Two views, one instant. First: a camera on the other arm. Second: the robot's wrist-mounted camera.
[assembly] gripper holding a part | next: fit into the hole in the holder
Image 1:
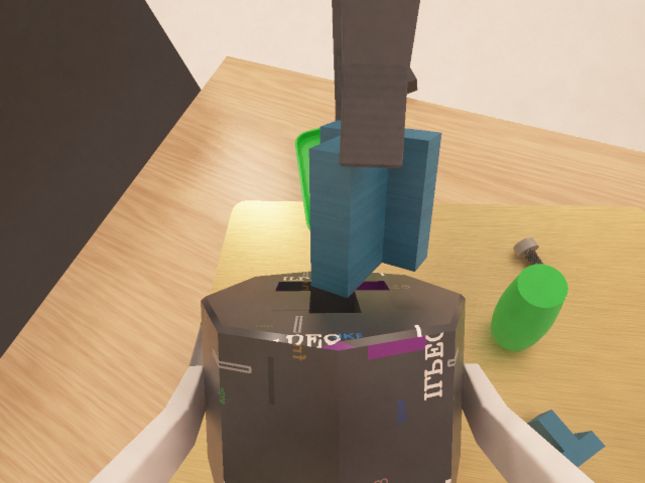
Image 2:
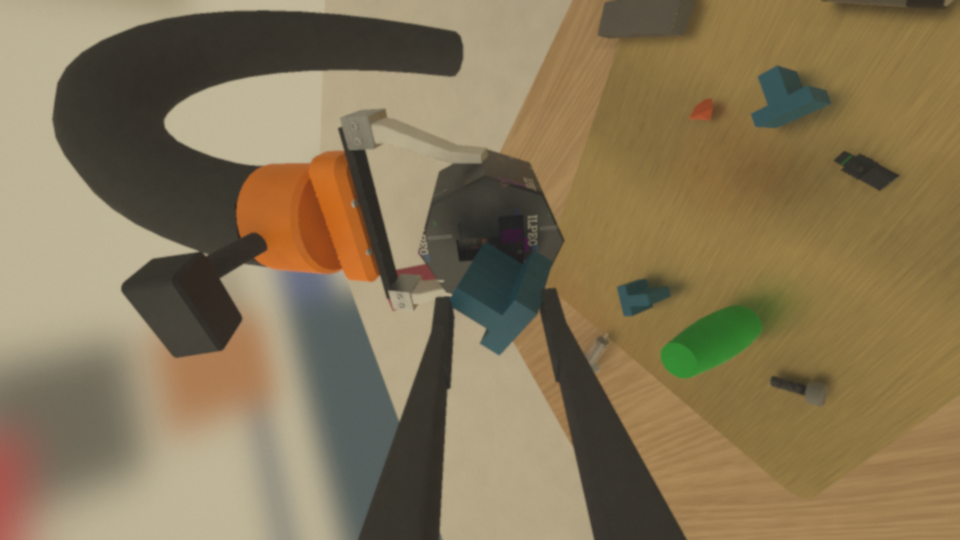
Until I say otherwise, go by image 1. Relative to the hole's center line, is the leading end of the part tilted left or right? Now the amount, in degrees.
Left, 1°
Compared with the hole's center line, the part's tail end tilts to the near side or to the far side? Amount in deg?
Near side, 19°
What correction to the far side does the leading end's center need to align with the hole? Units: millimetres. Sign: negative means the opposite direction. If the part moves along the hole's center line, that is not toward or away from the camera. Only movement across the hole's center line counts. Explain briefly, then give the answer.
Image 1: leading end at x=356, y=265, hole at x=333, y=295
Image 2: leading end at x=507, y=266, hole at x=490, y=248
Let g be the gap along the axis, d the offset away from image 1's camera, and s the offset to the right in image 1
s ≈ 7.1 mm
In image 1 it looks 9.0 mm out along the axis: 0.97 g + 0.26 d - 0.01 s = 9.0
In image 2 it looks 8.1 mm across the axis (right is positive): 1.0 d - 0.05 s = 8.1
Solving: g = 7.1 mm, d = 8.5 mm
=> -8.5
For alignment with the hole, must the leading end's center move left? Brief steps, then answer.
Leading end at x=356, y=265, hole at x=333, y=295
Gap along the axis ≈ 7.1 mm
Pushed straight in, it lands at x=356, y=288
Its miss has a component of 23.3 px right
Scale that way ≈ 3.28 px/mm
Offset = 23.3 / 3.28 = 7.1 mm
=> Yes
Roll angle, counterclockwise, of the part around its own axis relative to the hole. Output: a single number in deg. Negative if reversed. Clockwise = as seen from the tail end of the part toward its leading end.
-32
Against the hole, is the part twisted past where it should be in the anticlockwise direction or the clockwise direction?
clockwise
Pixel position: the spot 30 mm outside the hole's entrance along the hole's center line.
x=332, y=193
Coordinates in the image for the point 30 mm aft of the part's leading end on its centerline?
x=359, y=174
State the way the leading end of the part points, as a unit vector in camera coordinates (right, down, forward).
[0.00, 0.90, 0.44]
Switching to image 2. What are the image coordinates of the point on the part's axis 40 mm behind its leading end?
x=484, y=315
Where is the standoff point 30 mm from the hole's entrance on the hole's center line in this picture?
x=493, y=280
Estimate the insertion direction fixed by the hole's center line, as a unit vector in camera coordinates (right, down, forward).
[0.00, -0.54, 0.84]
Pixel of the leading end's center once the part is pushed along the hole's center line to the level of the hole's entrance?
x=506, y=259
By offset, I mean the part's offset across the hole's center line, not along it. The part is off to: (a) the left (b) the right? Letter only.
b
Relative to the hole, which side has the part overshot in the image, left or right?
Right
